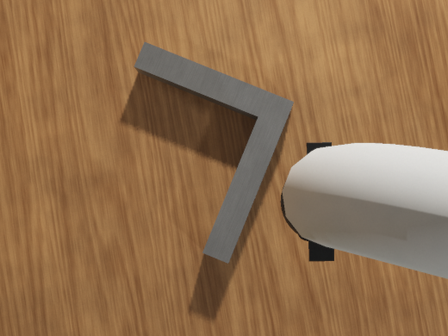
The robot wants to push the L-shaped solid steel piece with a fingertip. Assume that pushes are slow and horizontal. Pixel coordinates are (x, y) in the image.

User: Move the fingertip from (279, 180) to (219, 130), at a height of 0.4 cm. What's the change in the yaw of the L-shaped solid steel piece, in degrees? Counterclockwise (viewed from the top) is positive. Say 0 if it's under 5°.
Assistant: 0
